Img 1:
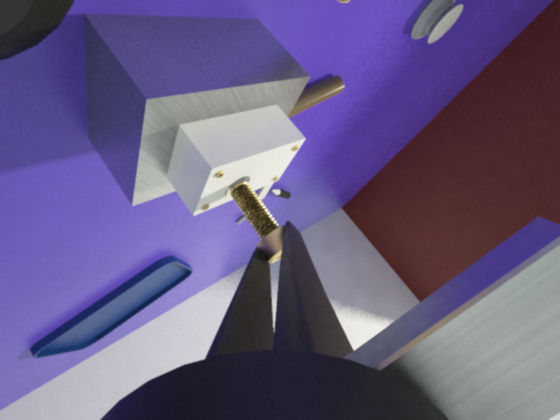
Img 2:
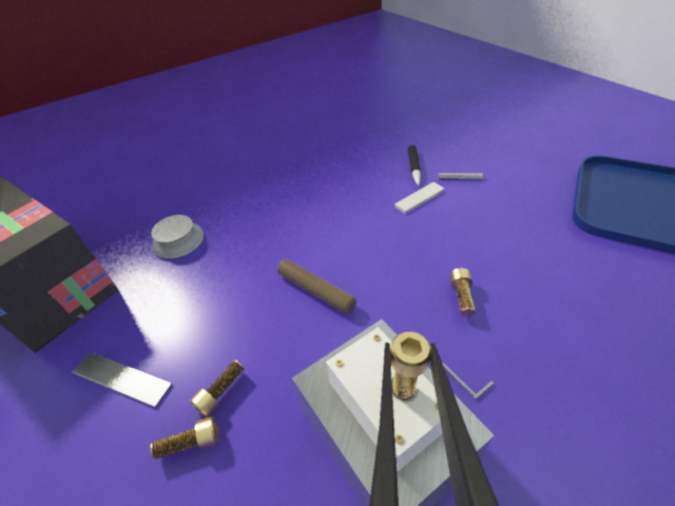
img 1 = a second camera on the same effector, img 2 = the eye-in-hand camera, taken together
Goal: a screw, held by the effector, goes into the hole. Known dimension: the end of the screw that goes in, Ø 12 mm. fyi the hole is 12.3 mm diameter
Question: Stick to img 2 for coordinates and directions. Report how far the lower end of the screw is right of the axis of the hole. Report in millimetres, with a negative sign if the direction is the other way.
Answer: 0.1
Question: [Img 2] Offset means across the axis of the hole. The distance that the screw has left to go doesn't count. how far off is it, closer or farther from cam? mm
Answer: closer, 0.9 mm
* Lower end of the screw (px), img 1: [238, 188]
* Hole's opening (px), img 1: [237, 186]
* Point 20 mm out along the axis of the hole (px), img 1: [259, 215]
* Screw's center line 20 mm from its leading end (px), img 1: [260, 218]
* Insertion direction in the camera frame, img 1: [-0.60, -0.77, 0.23]
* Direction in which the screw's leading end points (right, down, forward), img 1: [-0.57, -0.79, 0.22]
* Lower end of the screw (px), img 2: [403, 388]
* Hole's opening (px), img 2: [403, 388]
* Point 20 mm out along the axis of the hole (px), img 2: [405, 370]
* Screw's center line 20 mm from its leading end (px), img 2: [407, 370]
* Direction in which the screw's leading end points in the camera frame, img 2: [0.04, 0.70, 0.72]
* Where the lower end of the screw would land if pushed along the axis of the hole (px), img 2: [403, 389]
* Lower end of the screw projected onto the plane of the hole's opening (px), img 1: [237, 186]
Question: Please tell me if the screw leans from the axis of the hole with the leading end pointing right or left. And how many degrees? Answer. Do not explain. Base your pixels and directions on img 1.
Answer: Right, 2 deg
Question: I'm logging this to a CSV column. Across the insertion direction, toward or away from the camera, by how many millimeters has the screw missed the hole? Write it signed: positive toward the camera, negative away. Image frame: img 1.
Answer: 0.9
